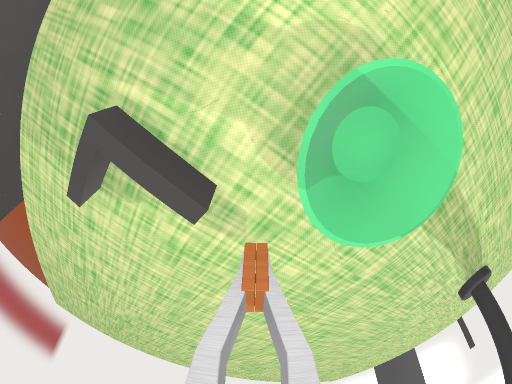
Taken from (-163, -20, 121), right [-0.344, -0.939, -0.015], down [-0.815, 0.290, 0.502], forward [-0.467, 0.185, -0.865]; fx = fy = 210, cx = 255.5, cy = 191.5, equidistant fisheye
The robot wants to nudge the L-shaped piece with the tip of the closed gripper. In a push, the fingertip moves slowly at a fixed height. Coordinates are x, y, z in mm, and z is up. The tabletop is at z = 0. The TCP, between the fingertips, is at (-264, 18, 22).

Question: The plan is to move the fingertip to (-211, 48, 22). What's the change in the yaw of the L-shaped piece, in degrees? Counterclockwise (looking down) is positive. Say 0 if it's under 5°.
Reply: 0

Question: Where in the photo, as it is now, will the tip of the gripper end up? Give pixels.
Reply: (179, 207)

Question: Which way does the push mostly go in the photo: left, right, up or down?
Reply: left

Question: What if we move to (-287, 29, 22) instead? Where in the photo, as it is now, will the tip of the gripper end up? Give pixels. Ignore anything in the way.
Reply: (252, 277)

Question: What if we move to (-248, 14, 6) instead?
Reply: (253, 222)

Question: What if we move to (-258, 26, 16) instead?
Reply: (242, 246)

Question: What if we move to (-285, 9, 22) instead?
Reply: (276, 270)

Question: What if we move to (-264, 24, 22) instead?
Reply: (248, 257)

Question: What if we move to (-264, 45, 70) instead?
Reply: (212, 323)

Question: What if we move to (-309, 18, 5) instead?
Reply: (273, 273)
